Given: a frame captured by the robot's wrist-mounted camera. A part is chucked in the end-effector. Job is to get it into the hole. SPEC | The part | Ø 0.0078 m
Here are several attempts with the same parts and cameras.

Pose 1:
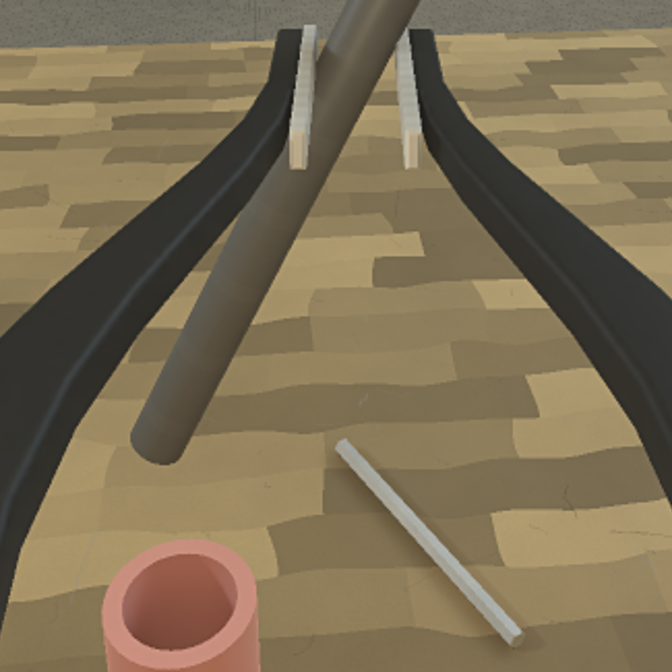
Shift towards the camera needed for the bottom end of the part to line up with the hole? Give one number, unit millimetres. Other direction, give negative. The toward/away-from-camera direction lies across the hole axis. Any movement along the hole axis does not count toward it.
1
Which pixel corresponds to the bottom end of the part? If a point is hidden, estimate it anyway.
[156, 443]
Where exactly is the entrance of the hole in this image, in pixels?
[180, 599]

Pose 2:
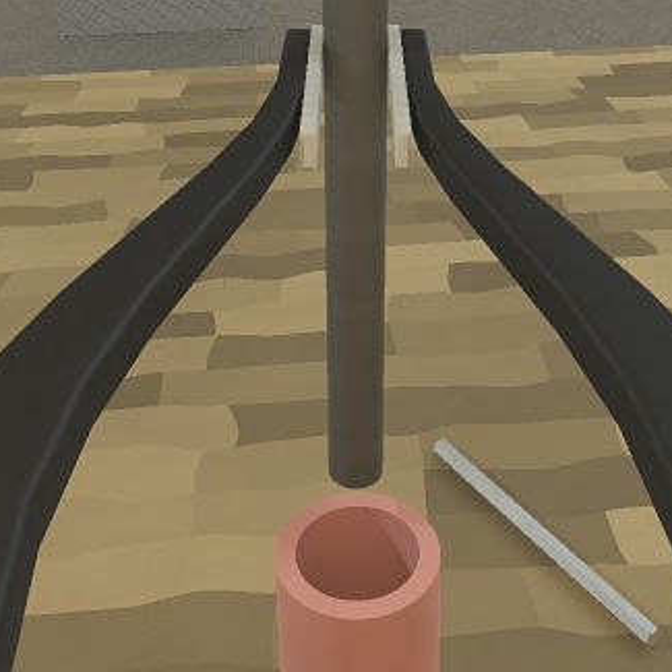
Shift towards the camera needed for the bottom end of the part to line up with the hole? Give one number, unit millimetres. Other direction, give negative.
10
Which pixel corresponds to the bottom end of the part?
[355, 468]
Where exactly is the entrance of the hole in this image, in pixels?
[357, 550]

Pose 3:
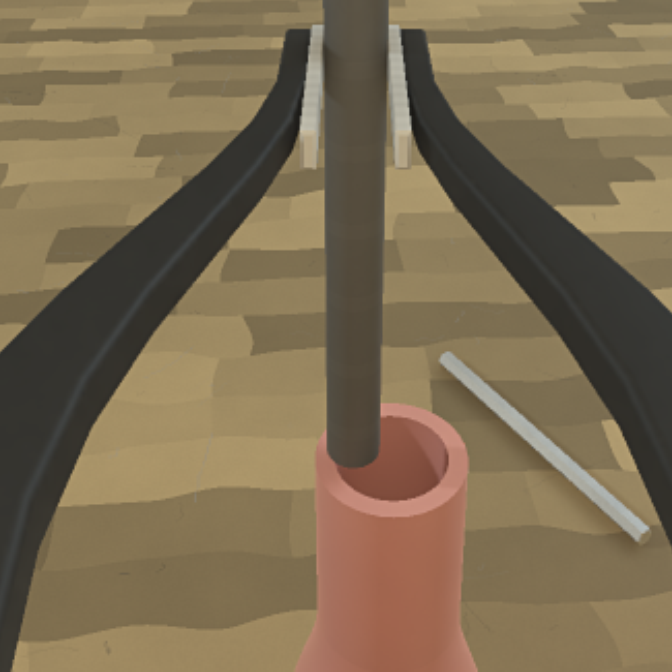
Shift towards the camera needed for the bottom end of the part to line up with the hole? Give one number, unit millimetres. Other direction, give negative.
0
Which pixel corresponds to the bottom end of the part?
[353, 447]
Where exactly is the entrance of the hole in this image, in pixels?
[391, 456]

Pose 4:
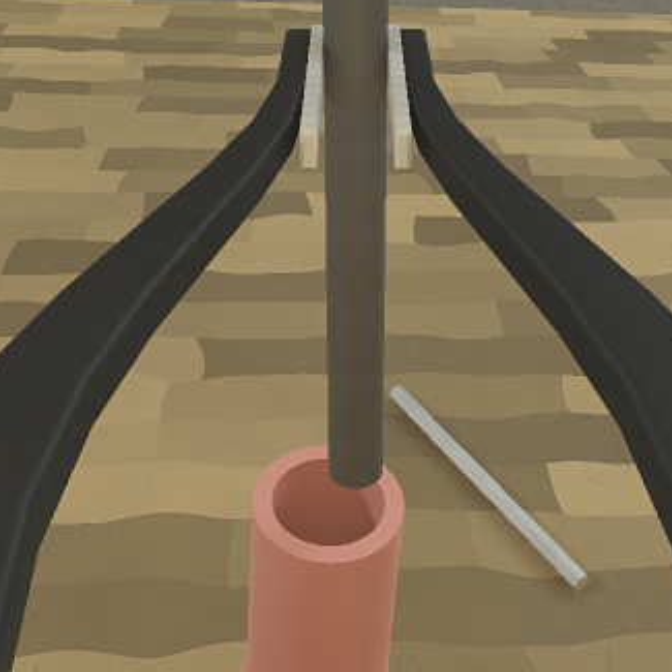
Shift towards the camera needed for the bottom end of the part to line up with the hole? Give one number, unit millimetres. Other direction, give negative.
-2
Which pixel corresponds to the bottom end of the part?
[355, 468]
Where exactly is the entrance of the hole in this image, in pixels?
[328, 500]

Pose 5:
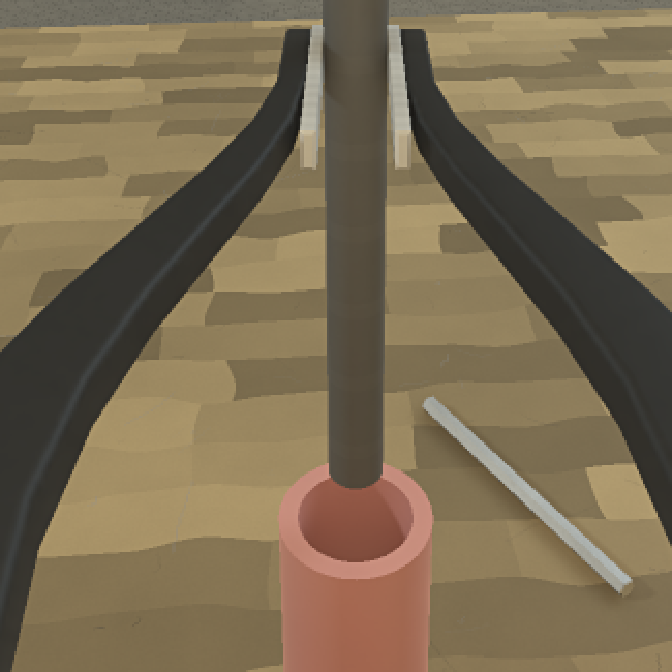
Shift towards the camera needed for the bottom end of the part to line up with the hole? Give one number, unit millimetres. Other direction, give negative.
0
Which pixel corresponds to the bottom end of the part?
[355, 468]
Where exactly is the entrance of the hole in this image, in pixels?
[355, 515]
